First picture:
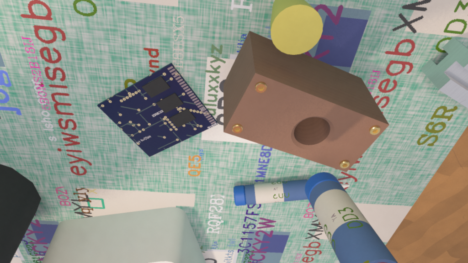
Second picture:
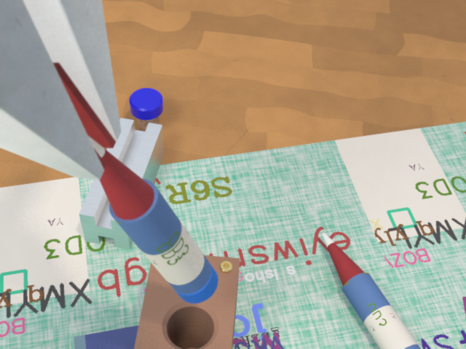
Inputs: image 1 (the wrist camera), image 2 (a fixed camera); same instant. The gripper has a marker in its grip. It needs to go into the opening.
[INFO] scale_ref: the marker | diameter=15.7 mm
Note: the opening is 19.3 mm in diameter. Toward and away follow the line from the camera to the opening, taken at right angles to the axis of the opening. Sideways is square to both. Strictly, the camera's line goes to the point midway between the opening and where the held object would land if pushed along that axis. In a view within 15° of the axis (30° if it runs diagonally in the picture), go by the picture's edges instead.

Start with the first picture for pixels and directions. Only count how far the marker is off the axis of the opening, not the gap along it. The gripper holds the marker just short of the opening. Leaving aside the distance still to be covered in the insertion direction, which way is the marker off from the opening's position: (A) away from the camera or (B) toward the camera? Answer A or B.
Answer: A
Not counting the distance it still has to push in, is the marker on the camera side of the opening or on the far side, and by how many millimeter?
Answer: On the far side, 1.8 mm.
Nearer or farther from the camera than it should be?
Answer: farther
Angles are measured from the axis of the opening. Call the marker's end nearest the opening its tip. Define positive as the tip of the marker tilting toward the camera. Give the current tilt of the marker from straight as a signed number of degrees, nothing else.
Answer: -17.5
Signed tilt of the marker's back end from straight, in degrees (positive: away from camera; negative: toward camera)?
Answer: -17.5°
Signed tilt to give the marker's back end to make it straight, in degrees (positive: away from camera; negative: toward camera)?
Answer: +17.5°
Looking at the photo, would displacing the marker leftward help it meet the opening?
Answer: No
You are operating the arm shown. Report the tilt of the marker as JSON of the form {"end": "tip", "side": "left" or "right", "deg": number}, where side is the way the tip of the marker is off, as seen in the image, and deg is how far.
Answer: {"end": "tip", "side": "left", "deg": 8.7}
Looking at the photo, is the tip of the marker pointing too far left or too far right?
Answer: It's pointing too far left.
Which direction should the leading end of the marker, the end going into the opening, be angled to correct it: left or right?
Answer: right
